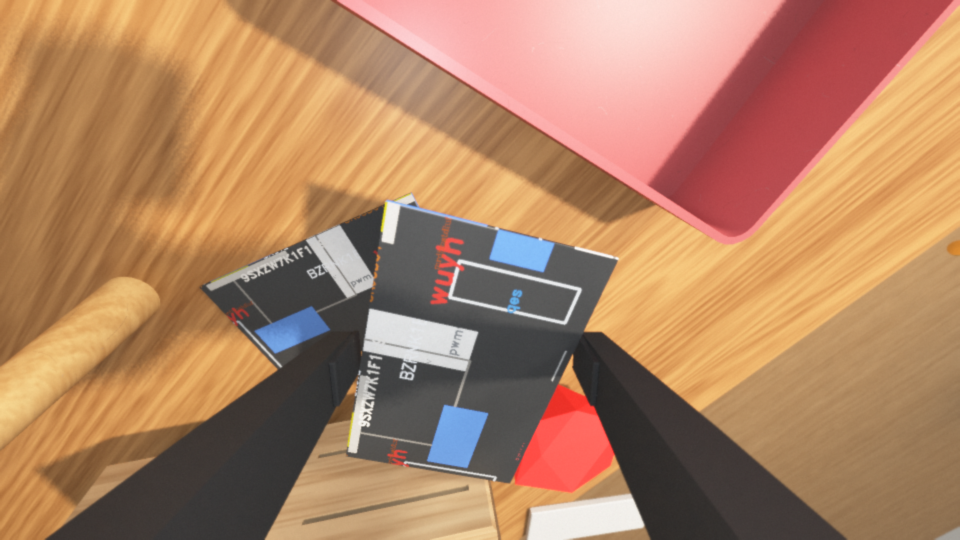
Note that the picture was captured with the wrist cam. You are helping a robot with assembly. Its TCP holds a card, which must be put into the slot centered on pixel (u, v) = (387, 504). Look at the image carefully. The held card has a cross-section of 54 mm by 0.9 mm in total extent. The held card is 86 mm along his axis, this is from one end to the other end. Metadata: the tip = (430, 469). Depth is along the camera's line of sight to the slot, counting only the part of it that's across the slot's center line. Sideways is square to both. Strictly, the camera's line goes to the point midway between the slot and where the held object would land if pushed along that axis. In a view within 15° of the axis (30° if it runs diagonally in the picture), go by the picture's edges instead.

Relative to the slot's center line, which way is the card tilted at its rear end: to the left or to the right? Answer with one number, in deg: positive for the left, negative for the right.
-19.1

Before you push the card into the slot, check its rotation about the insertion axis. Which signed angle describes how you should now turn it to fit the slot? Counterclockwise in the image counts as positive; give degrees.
+8.9°
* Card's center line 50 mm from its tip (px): (467, 352)
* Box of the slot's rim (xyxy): [302, 484, 468, 525]
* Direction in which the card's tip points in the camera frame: [-0.26, 0.86, 0.45]
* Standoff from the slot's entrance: 11.8 mm
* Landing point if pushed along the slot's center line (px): (435, 490)
